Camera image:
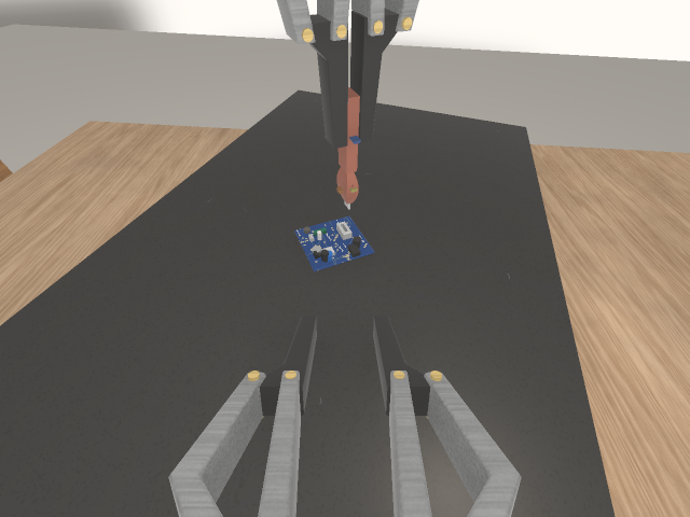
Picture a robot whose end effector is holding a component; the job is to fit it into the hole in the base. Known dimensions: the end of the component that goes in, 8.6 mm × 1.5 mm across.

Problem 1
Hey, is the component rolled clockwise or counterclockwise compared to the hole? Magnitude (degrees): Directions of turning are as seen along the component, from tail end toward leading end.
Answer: Can't tell exactly from this view: probably between 19 degrees clockwise and 17 degrees counterclockwise. A closer look or another angle would help.
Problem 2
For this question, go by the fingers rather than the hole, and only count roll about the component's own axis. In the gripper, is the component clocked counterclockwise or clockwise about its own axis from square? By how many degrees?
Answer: Hard to tell from this view: probably between 26 degrees clockwise and 10 degrees counterclockwise. I'd look again from closer, or from another side.
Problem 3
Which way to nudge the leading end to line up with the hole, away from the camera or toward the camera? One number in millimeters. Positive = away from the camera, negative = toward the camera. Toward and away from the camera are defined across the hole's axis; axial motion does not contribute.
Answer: 4.2
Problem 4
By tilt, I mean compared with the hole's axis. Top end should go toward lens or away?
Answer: away
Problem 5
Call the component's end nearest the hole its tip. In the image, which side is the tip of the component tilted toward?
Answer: Right
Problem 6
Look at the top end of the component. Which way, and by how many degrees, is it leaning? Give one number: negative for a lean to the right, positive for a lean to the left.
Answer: +2°
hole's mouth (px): [344, 227]
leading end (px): [347, 205]
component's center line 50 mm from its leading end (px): [347, 141]
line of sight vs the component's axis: 50 degrees
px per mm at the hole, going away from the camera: 0.8
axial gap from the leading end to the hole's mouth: 25.4 mm
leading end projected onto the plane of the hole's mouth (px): [345, 231]
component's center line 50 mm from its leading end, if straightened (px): [350, 140]
